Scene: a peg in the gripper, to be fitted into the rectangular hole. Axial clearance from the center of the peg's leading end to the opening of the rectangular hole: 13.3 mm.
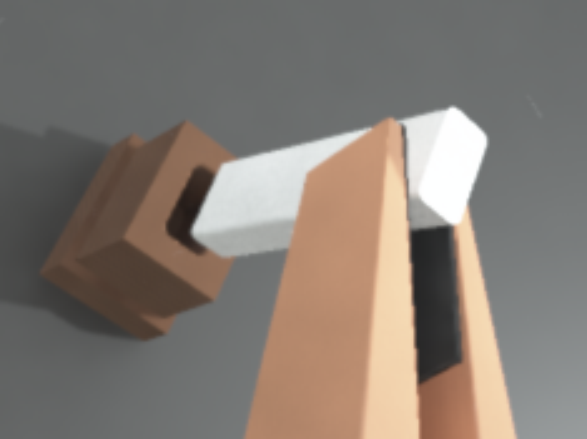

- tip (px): [225, 209]
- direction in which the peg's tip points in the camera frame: [-0.69, 0.14, 0.71]
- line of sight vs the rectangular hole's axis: 35°
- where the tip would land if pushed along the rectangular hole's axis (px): [182, 228]
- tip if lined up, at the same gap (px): [243, 189]
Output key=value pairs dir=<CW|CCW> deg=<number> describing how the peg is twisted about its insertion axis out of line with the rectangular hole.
dir=CCW deg=4
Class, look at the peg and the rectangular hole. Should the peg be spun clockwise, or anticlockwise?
clockwise
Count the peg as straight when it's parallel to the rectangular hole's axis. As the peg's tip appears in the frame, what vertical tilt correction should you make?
Tip tilted down
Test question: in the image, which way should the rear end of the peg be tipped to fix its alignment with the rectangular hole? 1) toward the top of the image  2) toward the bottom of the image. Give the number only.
1
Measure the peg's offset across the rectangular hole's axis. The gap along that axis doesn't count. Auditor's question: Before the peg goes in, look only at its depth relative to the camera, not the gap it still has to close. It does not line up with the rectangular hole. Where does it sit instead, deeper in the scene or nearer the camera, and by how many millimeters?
Nearer the camera, 5.0 mm
